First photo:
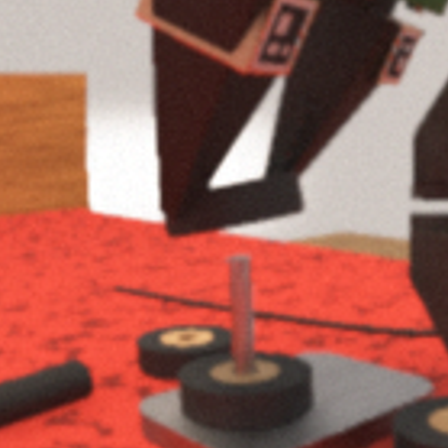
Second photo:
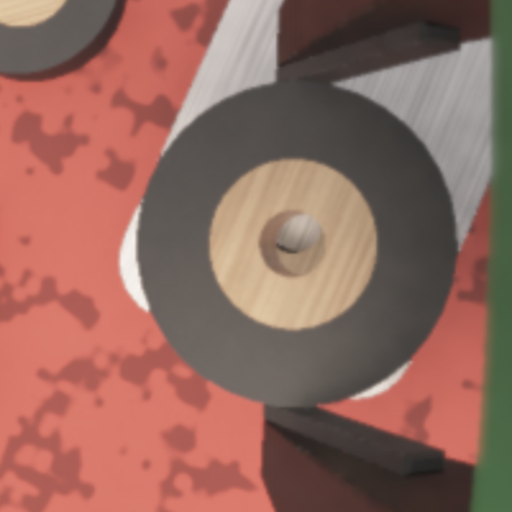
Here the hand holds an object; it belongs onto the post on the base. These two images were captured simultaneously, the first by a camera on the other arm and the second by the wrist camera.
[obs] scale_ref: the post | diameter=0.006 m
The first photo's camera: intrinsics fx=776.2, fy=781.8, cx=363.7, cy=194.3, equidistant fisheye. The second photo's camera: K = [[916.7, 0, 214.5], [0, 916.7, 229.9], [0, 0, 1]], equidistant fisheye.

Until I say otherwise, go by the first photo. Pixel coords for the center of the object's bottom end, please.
(236, 225)
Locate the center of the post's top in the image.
(239, 257)
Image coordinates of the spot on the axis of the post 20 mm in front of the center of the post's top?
(236, 178)
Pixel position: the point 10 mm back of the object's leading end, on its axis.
(228, 185)
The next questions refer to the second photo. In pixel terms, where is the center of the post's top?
(297, 227)
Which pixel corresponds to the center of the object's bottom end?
(306, 245)
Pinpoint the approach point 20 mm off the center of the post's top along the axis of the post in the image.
(303, 223)
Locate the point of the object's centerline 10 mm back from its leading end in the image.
(292, 243)
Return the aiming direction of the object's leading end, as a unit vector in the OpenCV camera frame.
[0.25, 0.03, 0.97]
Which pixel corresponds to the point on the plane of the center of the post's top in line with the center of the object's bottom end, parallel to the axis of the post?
(303, 245)
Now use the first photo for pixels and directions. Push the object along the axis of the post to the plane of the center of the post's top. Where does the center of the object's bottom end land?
(237, 258)
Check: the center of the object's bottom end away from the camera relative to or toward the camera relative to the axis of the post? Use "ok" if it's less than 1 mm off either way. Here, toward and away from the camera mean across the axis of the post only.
Toward
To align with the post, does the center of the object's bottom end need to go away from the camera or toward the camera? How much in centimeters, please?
Away, 0.2 cm
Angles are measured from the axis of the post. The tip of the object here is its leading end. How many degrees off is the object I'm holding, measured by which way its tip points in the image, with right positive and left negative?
9°
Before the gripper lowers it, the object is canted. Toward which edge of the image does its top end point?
Left
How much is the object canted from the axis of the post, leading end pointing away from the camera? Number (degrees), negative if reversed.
-6
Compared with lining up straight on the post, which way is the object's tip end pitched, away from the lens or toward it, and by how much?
Toward the lens, 6°
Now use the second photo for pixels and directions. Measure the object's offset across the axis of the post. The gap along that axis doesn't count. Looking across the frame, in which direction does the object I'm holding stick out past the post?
To the right.
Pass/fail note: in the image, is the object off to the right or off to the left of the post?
Off to the right
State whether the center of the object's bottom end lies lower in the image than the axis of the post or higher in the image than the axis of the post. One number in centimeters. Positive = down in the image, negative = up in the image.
0.2
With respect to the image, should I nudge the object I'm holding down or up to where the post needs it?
up
